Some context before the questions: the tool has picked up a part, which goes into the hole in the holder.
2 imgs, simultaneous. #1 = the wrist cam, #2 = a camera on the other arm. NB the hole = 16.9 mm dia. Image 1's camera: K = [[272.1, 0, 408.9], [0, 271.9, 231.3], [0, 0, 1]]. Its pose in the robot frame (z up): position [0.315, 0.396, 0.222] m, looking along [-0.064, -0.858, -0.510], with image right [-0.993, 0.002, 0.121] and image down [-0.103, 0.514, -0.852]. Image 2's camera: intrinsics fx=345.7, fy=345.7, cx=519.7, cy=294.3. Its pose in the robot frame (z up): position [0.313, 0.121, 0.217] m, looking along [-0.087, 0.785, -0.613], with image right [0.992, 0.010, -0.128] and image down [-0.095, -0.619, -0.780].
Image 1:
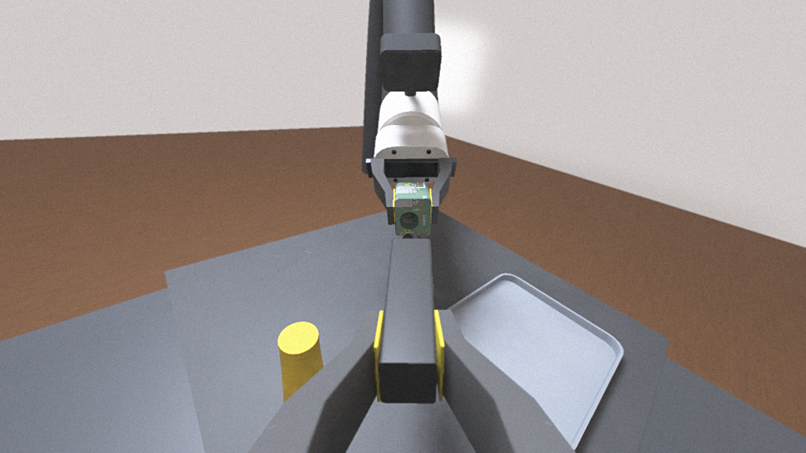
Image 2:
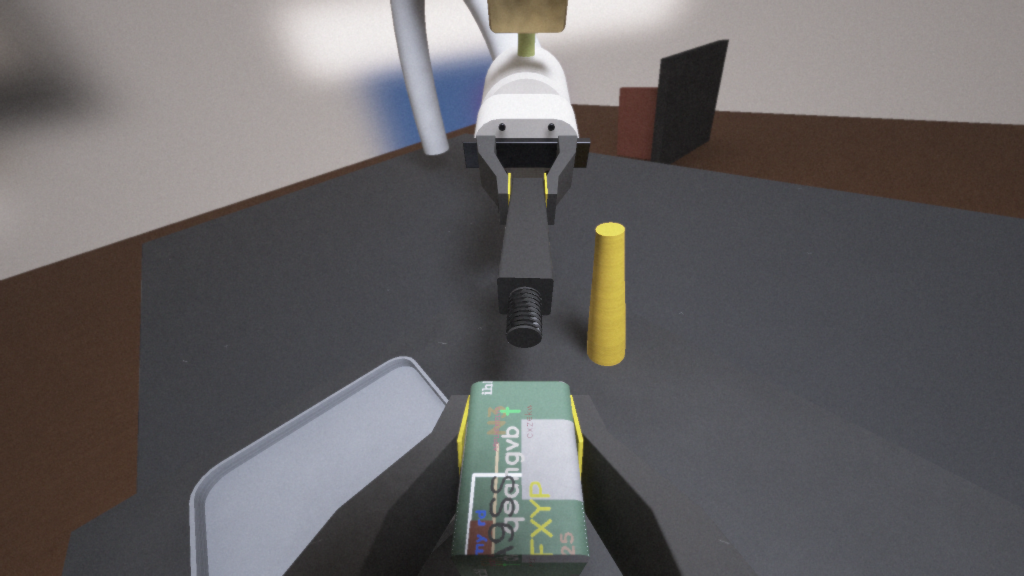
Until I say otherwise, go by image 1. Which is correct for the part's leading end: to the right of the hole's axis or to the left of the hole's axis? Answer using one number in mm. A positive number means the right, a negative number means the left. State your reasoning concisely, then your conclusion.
Tip at (411, 241), hole at (409, 221)
Gap along the axis ≈ 35.3 mm
Pushed straight in, it lands at (410, 222)
Its miss has a component of 1.6 px to the right
Scale that way ≈ 1.16 px/mm
Offset = 1.6 / 1.16 = 1.4 mm
So: +1.4
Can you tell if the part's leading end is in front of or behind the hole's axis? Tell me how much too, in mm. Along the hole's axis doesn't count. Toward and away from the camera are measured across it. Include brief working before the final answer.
Image 1: tip at (411, 241), hole at (409, 221)
Image 2: tip at (523, 338), hole at (528, 414)
Let g be the gap along the axis, d the offset away from image 1's camera, and s the offset to the right in image 1
s ≈ 1.4 mm
In image 1 it looks 15.5 mm out along the axis: 0.41 g + 0.91 d - 0.01 s = 15.5
In image 2 it looks 30.6 mm out along the axis: 0.88 g - 0.48 d + 0.02 s = 30.6
Solving: g = 35.4 mm, d = 1.1 mm
So: 1.1 mm behind
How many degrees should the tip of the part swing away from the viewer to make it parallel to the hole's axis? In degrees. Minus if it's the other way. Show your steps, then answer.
Tip at (411, 241)
50 mm back along its center line: (410, 277)
If it were straight, that would be at (413, 282)
The difference has a component of 5.2 px toward the viewer
At about 1.39 px/mm, that's 5.2 / 1.39 = 3.7 mm
Its rear end leans asin(3.7 / 50) = 4° that way, so its tip points away from the viewer
So: -4
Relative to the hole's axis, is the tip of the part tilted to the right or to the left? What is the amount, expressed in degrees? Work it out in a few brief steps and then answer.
Tip at (411, 241)
50 mm back along its center line: (410, 277)
If it were straight, that would be at (413, 282)
The difference has a component of 2.3 px to the left
At about 1.72 px/mm, that's 2.3 / 1.72 = 1.3 mm
Its rear end leans asin(1.3 / 50) = 1° that way, so its tip points to the right
So: 1° right
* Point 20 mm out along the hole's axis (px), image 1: (409, 231)
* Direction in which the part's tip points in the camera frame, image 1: [0.02, -0.38, 0.92]
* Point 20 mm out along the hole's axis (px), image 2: (527, 366)
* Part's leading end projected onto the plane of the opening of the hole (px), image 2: (524, 415)
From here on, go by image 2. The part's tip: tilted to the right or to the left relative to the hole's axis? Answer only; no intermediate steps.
Left
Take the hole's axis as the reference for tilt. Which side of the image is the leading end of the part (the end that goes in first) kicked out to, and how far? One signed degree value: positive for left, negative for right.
2°
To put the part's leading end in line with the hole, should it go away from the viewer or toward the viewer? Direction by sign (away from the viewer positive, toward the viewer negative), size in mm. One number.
-0.9
